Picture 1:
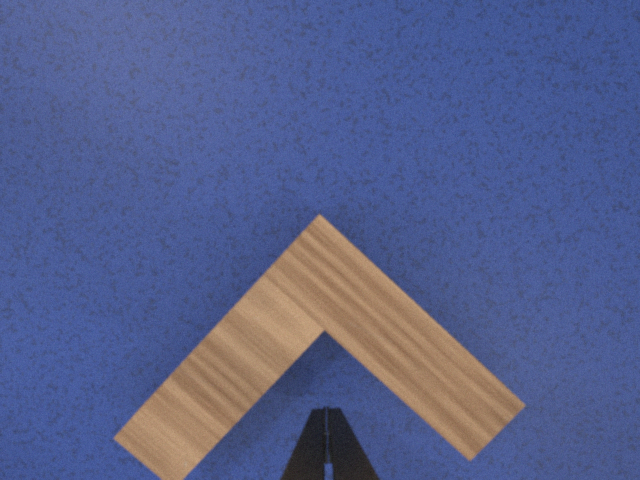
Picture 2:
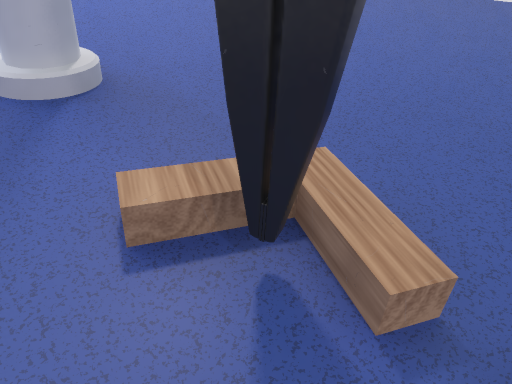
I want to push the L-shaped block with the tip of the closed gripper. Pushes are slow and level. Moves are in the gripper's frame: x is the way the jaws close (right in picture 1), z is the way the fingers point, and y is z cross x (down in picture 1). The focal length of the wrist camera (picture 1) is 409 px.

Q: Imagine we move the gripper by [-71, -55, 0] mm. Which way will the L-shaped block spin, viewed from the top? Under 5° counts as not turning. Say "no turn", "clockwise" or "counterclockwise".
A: clockwise

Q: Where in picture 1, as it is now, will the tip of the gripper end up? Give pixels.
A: [134, 287]

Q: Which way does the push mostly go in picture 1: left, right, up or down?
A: left

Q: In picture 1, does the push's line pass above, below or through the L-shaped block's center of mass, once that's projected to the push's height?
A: Below it
